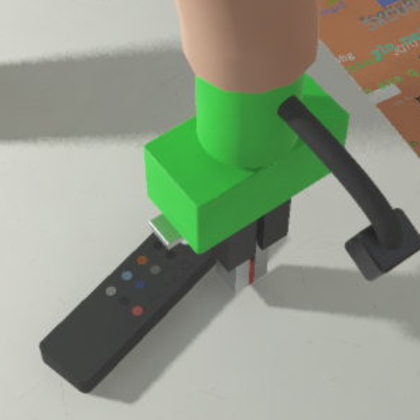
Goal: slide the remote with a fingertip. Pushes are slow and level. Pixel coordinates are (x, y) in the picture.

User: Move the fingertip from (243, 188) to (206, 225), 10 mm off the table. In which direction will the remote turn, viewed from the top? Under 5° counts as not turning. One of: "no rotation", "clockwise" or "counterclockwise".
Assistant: no rotation
